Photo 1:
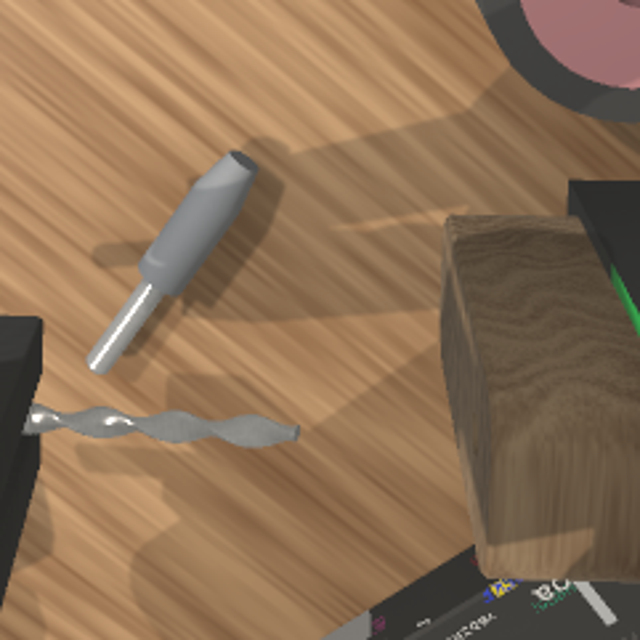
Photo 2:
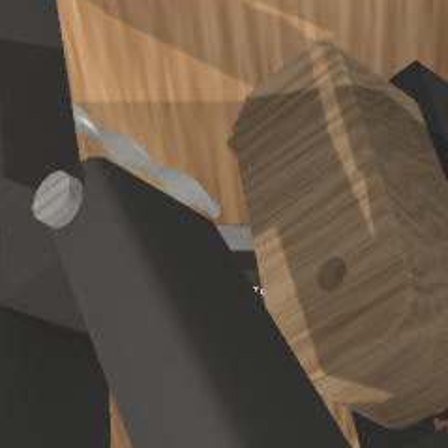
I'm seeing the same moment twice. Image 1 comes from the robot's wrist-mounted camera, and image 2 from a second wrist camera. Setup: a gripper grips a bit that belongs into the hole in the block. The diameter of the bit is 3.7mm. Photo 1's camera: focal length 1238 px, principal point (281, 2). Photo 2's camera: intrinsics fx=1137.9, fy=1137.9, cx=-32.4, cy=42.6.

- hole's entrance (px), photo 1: (475, 433)
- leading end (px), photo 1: (297, 433)
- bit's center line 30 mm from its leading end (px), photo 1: (54, 419)
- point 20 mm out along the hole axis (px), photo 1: (300, 429)
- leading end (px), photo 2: (215, 209)
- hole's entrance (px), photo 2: (331, 273)
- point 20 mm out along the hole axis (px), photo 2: (225, 212)
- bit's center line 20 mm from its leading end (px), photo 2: (91, 130)
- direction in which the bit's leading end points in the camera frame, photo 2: [0.83, 0.53, 0.18]
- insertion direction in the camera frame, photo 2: [0.81, 0.47, 0.36]
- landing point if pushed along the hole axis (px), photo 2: (323, 271)
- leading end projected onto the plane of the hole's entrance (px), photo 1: (473, 437)
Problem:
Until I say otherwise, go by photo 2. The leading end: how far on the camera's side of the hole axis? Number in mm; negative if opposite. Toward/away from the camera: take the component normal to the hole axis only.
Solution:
-1.7
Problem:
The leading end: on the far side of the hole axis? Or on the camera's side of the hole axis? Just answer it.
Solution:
far side
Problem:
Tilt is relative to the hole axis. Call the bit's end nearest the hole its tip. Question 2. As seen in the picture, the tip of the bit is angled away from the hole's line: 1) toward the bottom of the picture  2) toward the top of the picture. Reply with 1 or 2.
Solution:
1
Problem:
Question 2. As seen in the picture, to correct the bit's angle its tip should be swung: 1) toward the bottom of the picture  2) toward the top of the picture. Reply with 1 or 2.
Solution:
2
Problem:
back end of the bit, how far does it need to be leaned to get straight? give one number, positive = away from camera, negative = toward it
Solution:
-10.7°
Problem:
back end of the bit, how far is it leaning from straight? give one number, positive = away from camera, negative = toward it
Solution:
+10.7°
